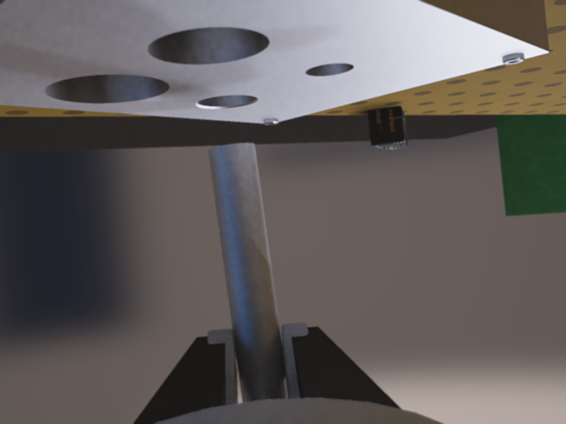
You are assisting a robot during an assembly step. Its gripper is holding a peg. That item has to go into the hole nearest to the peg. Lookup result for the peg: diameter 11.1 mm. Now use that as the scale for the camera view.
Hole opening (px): (227, 102)
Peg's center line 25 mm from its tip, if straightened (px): (241, 251)
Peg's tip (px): (231, 147)
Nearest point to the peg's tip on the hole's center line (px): (231, 147)
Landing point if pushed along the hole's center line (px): (226, 101)
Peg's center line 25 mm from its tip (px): (245, 251)
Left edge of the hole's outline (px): (197, 104)
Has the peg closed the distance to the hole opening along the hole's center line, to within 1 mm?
No
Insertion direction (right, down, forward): [-0.10, -0.99, 0.01]
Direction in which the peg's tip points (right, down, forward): [-0.14, -0.99, 0.01]
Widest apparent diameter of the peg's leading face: 47 px
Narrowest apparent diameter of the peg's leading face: 6 px
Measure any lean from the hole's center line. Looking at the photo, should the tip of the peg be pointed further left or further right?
It should be pointed further right.
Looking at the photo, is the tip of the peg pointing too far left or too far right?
It's pointing too far left.
